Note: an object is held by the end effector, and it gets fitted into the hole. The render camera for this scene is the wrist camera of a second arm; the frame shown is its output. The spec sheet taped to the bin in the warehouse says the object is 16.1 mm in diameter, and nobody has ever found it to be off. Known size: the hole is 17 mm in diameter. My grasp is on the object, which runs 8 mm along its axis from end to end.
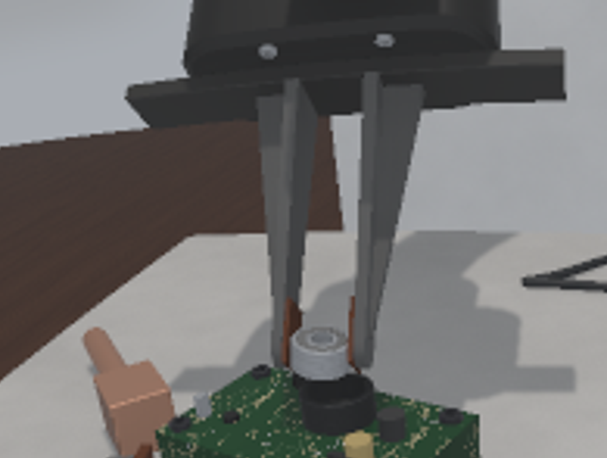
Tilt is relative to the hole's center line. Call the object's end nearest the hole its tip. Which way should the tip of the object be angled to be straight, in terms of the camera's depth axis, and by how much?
Toward the camera, 5.7°
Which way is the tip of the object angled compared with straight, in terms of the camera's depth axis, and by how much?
Away from the camera, 5.7°
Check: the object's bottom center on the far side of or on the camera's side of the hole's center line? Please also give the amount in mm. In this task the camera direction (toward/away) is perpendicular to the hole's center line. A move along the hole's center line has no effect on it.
camera's side, 0.1 mm
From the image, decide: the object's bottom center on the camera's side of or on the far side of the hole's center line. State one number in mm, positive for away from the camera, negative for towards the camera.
-0.1
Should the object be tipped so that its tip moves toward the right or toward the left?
Its tip should move toward the right.
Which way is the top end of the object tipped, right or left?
It's tipped right.
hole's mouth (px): (336, 387)
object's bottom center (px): (321, 364)
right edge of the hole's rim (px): (367, 383)
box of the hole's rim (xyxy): [305, 373, 367, 402]
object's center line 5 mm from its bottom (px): (321, 348)
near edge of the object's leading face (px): (322, 380)
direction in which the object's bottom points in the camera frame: [-0.03, 0.83, 0.56]
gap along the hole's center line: 7.5 mm
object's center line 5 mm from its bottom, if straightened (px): (319, 347)
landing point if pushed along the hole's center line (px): (324, 389)
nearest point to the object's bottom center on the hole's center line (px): (332, 363)
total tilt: 9.5°
